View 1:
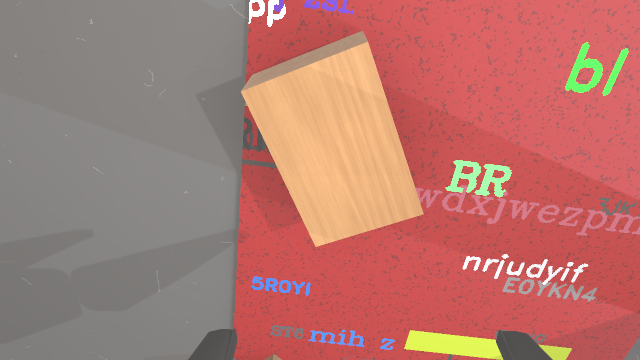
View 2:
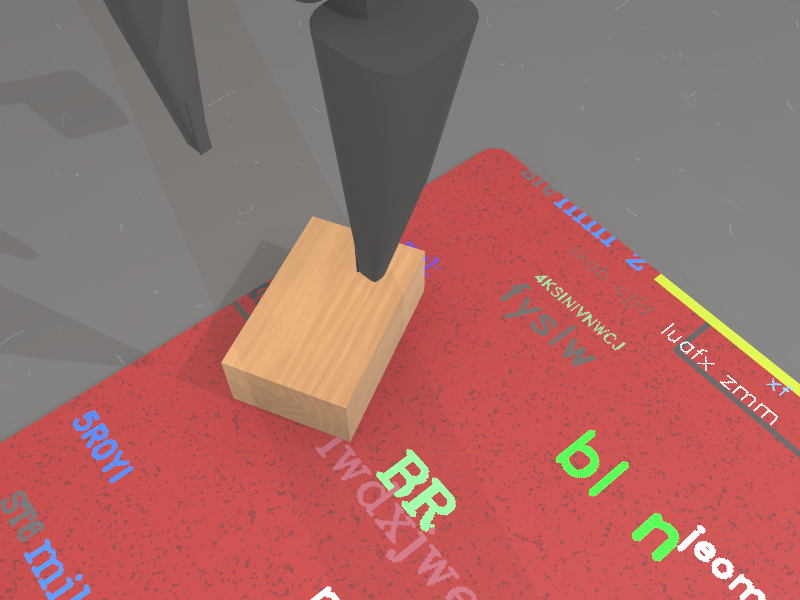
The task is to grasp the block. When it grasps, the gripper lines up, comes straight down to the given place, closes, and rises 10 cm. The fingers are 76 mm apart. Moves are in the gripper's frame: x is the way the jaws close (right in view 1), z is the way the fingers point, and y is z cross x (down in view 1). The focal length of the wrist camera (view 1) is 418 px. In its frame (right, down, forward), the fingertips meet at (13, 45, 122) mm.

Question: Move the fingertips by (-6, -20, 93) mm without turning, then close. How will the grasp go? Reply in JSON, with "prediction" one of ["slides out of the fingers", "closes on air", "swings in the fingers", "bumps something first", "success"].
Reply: {"prediction": "success"}

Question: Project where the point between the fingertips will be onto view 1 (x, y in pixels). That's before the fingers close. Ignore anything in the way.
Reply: (340, 147)

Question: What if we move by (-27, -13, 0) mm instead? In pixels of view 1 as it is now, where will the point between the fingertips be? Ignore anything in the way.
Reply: (271, 300)

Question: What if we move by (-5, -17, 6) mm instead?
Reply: (349, 275)

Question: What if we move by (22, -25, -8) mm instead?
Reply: (459, 287)

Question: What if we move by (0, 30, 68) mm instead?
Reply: (352, 266)

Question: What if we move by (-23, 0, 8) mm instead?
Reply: (291, 313)

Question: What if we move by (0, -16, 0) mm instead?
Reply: (367, 294)
